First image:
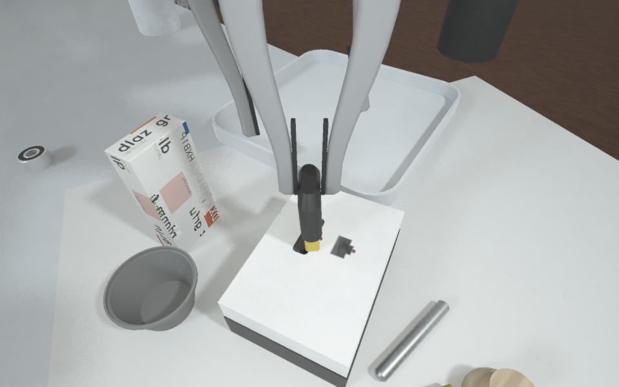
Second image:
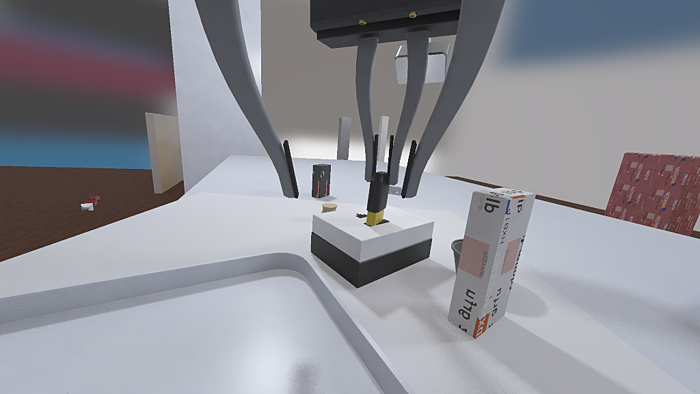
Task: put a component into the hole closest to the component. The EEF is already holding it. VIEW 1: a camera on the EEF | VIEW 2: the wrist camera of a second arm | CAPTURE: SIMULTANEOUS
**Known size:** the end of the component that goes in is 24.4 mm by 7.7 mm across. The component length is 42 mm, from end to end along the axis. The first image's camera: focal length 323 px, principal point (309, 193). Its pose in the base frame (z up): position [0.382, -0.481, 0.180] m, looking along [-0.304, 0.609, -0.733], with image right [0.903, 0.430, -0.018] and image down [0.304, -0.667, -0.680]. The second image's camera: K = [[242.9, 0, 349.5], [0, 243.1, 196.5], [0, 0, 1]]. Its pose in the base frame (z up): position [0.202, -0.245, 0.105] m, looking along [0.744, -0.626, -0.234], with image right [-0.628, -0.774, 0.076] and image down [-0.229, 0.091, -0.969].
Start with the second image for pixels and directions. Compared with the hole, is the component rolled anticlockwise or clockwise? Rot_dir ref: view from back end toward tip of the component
Anticlockwise
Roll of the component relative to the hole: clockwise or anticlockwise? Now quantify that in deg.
25.5 deg anticlockwise
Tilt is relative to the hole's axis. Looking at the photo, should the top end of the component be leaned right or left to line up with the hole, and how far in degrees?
Left, 2.2°
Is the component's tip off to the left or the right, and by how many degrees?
The left, 2.2°
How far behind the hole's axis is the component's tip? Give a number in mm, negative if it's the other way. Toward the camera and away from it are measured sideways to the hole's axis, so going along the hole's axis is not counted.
-0.6
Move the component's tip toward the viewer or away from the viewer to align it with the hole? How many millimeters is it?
0.6 mm away
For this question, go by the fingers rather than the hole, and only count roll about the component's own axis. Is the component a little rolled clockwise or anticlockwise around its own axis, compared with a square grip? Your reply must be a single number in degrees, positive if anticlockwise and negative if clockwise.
0.1
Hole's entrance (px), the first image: (309, 234)
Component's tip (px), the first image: (312, 231)
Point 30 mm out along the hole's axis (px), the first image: (308, 197)
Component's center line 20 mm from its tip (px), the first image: (310, 209)
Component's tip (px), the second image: (374, 221)
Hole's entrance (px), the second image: (377, 222)
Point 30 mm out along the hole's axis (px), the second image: (380, 187)
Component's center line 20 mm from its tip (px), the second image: (378, 198)
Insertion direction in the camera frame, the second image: [-0.08, 0.97, 0.23]
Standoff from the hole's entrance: 0.6 mm
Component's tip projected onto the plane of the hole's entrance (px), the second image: (374, 222)
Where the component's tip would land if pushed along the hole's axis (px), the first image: (312, 232)
